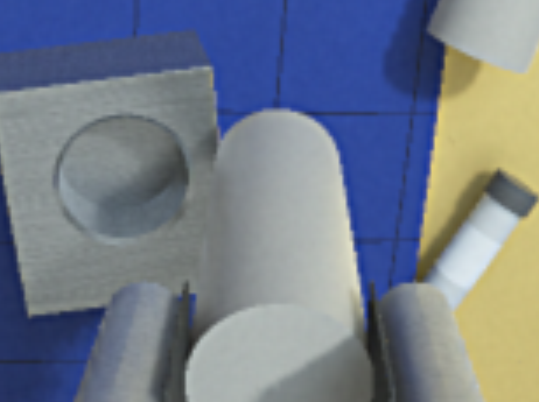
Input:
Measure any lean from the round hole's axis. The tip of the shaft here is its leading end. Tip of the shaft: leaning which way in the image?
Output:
Right

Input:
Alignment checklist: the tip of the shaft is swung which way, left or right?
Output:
right

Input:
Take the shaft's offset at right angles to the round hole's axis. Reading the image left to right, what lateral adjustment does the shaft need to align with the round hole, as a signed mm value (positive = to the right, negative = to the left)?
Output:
-34.7 mm

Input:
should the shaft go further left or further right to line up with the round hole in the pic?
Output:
further left

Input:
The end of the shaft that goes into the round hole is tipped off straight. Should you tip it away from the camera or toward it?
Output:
toward

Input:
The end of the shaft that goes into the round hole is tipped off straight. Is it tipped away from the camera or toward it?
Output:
away

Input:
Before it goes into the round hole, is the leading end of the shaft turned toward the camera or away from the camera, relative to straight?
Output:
away
